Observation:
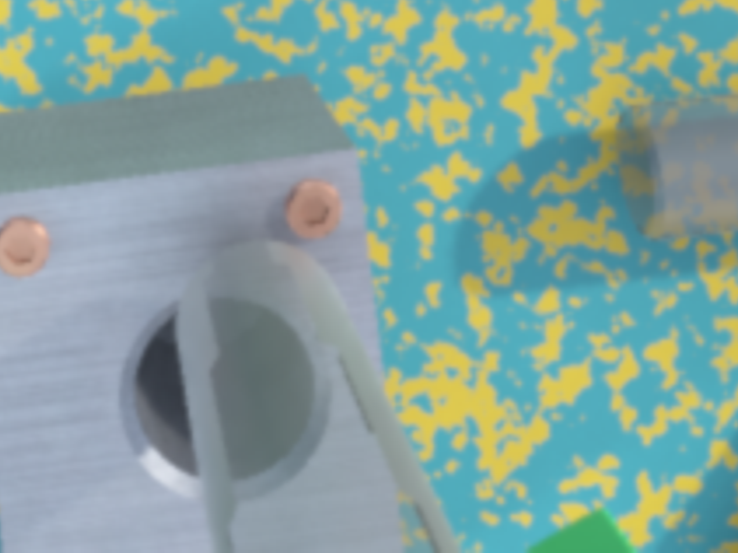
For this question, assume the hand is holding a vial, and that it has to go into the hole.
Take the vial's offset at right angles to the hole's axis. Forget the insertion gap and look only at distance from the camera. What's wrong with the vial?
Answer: Too close to the camera.
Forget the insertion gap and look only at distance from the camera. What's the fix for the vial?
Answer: Move it away from the camera.
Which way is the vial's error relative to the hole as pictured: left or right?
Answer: Right
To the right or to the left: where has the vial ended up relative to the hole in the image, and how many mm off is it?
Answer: To the right, 5 mm
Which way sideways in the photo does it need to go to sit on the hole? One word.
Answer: left
